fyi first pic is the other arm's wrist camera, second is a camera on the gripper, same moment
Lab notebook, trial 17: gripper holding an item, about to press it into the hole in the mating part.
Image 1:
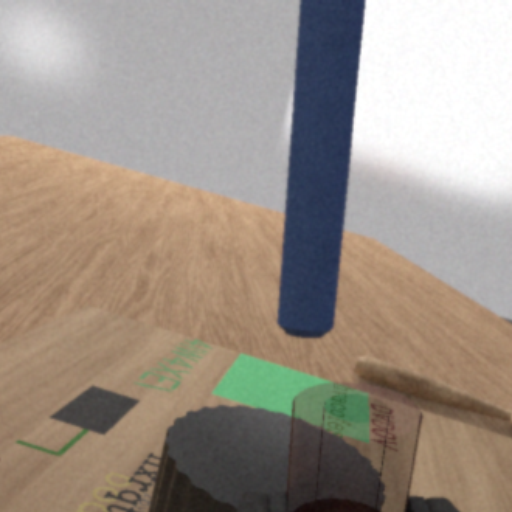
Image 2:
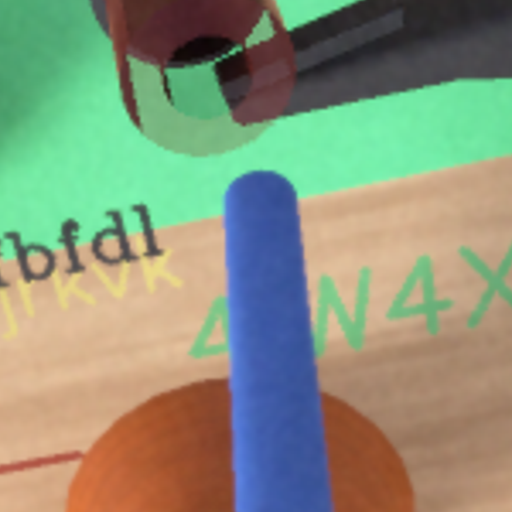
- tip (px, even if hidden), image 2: (259, 194)
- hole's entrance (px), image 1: (357, 407)
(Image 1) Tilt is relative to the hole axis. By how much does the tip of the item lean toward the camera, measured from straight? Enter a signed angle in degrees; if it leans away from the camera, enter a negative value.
7°
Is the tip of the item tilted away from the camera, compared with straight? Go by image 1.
No
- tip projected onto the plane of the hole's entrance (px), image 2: (243, 138)
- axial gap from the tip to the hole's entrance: 9.5 mm
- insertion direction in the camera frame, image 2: [-0.11, -0.69, 0.71]
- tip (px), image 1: (304, 334)
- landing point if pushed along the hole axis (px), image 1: (299, 408)
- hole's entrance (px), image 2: (208, 78)
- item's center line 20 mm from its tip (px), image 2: (271, 341)
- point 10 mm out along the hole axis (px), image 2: (224, 135)
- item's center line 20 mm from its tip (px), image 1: (320, 148)
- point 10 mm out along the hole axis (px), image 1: (366, 330)
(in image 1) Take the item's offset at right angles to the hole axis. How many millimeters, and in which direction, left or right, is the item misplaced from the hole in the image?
7.1 mm, left
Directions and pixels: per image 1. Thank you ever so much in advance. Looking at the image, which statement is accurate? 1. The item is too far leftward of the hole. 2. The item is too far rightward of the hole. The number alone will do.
1
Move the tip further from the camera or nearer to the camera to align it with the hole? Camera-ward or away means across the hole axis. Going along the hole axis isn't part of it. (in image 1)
further
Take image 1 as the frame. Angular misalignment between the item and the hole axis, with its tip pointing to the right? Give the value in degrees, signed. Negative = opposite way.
0
